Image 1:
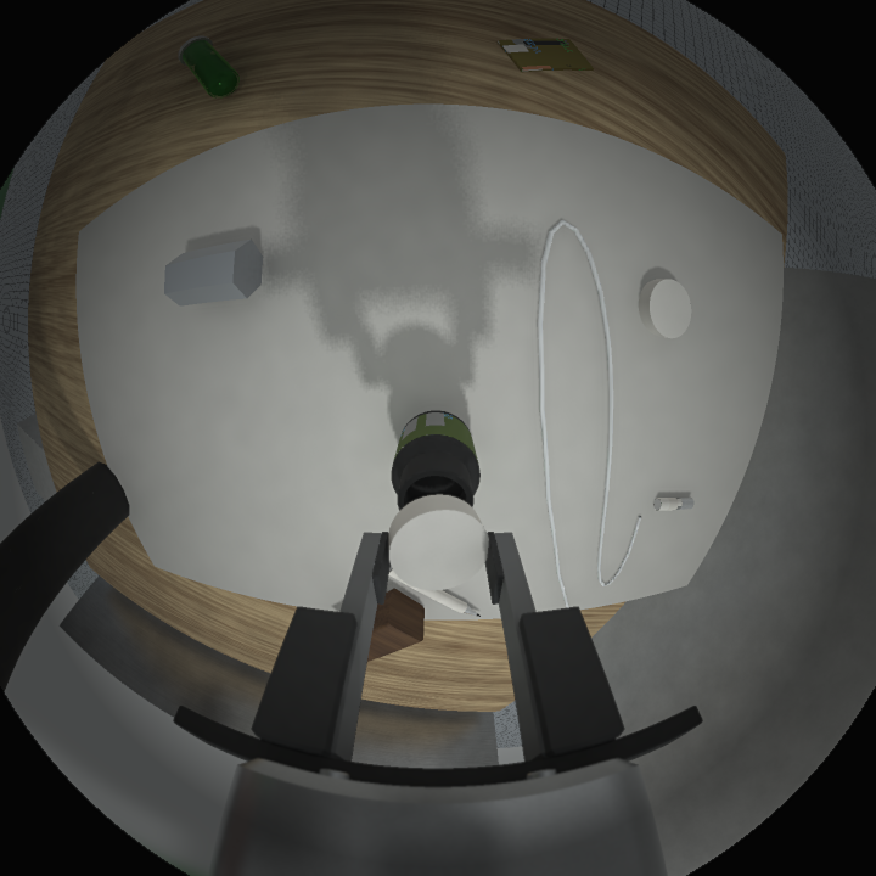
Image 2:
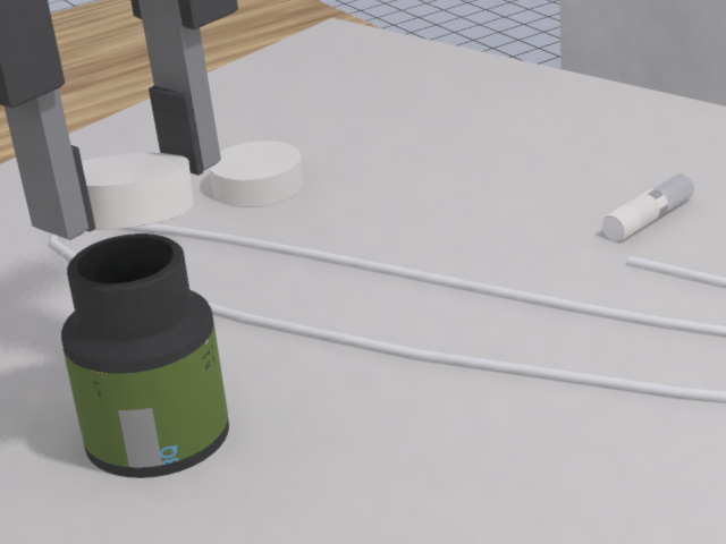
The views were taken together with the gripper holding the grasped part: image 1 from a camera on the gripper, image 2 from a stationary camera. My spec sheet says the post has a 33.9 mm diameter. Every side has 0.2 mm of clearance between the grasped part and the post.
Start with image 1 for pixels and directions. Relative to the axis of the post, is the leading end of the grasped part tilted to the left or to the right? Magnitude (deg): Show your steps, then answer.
Leading end at (435, 535)
10 mm back along its center line: (439, 550)
If it were straight, that would be at (435, 553)
The difference has a component of 4.1 px to the right
At about 2.68 px/mm, that's 4.1 / 2.68 = 1.5 mm
Its rear end leans asin(1.5 / 10) = 9° that way, so its leading end points to the left
So: left, 9°

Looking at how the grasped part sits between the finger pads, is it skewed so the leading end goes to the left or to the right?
left

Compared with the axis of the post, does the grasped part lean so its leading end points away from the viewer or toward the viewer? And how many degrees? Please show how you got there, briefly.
Leading end at (435, 535)
10 mm back along its center line: (439, 550)
If it were straight, that would be at (435, 553)
The difference has a component of 2.4 px toward the viewer
At about 1.89 px/mm, that's 2.4 / 1.89 = 1.3 mm
Its rear end leans asin(1.3 / 10) = 7° that way, so its leading end points away from the viewer
So: away, 7°

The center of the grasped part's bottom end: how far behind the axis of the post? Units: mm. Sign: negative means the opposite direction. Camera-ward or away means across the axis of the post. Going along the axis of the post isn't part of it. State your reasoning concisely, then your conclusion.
Image 1: leading end at (435, 535), post at (435, 503)
Image 2: leading end at (126, 211), post at (125, 259)
Let g be the gap along the axis, d the offset away from image 1's camera, and s the offset to the right in image 1
s ≈ 0.2 mm
In image 1 it looks 13.4 mm out along the axis: 0.57 g + 0.82 d = 13.4
In image 2 it looks 13.4 mm out along the axis: 0.89 g - 0.37 d + 0.27 s = 13.4
Solving: g = 16.9 mm, d = 4.6 mm
So: +4.6
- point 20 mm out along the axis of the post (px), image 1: (435, 532)
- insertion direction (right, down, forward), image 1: [0.00, -0.39, 0.92]
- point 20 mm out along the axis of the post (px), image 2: (113, 197)
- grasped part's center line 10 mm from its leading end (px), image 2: (122, 176)
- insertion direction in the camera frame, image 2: [0.08, 0.87, 0.48]
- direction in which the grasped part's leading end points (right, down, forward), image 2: [0.08, 0.95, 0.30]
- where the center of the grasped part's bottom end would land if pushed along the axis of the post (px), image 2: (136, 263)
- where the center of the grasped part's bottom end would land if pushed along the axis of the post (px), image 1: (435, 511)

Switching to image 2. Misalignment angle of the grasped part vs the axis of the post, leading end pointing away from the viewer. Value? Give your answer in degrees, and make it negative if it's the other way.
-11

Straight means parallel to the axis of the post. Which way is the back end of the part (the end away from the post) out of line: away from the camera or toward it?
Away from the camera

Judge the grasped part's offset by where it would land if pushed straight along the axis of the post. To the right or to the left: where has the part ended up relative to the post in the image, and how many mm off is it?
To the right, 2.8 mm

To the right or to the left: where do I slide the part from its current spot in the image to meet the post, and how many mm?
To the left, 2.8 mm
